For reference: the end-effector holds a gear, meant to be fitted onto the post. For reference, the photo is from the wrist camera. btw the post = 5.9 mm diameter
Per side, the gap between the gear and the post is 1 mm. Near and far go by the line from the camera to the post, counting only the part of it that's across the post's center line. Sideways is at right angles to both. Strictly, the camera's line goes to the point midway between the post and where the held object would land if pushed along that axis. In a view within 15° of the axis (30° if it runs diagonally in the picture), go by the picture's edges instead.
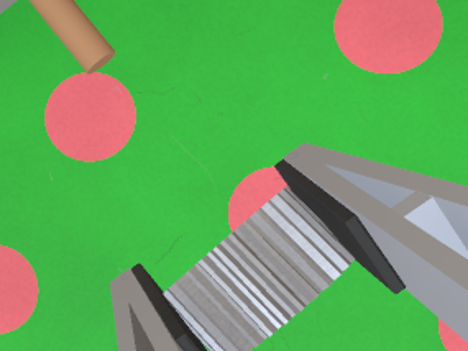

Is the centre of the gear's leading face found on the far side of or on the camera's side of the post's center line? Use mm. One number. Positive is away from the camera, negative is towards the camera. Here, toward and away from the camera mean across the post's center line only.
-1
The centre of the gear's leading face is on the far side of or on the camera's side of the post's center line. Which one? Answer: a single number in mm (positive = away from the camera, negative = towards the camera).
-1
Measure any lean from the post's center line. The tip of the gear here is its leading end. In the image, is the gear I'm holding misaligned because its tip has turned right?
No
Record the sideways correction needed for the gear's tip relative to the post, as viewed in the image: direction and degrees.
Right, 5.6°
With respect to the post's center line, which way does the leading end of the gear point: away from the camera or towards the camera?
away
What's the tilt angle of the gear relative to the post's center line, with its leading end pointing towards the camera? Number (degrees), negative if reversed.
-2.2
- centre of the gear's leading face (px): (222, 242)
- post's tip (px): (101, 62)
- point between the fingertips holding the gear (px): (228, 244)
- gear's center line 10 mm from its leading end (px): (268, 290)
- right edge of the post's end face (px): (115, 51)
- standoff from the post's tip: 35 mm
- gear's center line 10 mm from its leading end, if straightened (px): (263, 293)
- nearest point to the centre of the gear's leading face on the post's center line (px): (237, 231)
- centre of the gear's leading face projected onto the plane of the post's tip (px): (86, 72)
